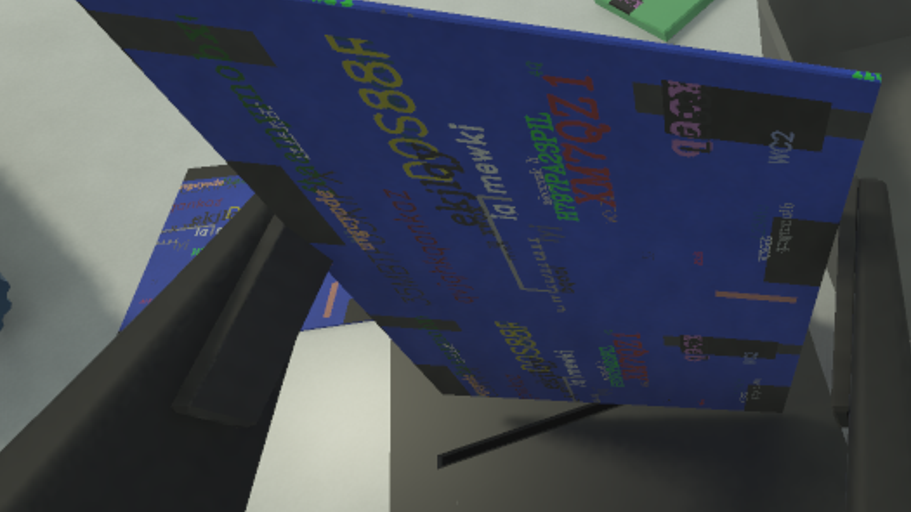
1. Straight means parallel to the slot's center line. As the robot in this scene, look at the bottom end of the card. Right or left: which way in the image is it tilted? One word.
left
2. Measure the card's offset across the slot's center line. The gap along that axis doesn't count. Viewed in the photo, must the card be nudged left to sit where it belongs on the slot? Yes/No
Yes
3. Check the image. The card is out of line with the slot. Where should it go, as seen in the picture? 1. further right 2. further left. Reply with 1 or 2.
2
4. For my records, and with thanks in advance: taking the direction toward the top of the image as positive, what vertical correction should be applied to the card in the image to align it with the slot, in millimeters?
+1.3 mm
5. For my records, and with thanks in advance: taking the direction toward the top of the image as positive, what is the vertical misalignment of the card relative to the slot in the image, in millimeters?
-1.3 mm
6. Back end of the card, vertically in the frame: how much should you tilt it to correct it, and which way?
3°, down
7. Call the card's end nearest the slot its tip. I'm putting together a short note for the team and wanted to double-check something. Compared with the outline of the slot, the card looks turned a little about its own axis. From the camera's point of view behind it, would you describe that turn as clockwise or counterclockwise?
Clockwise
